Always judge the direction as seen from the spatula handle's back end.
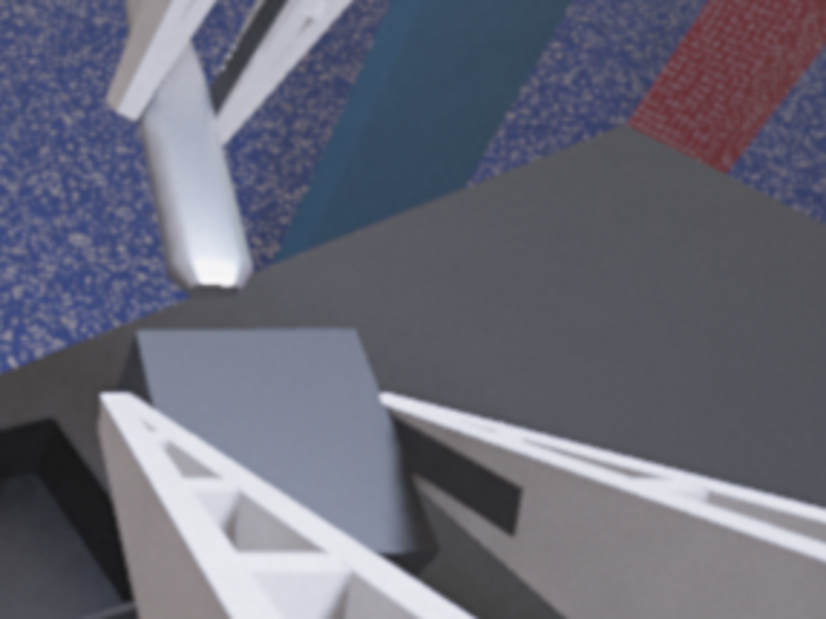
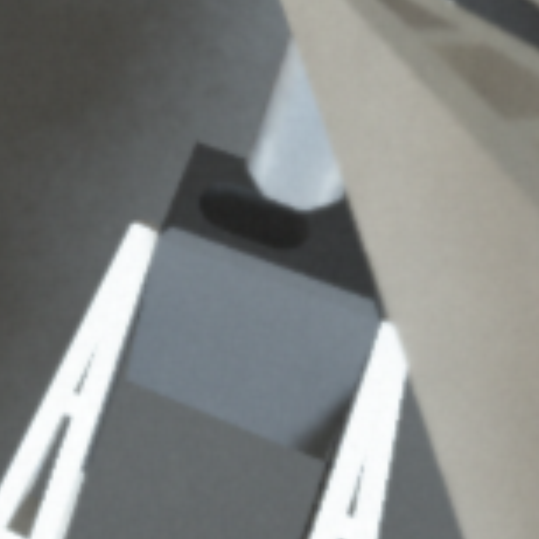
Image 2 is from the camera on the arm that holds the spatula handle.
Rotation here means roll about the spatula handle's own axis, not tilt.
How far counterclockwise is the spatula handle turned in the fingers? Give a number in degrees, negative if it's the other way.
-25
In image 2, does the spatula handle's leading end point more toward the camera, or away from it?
away
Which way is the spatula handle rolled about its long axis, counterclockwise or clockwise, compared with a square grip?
clockwise
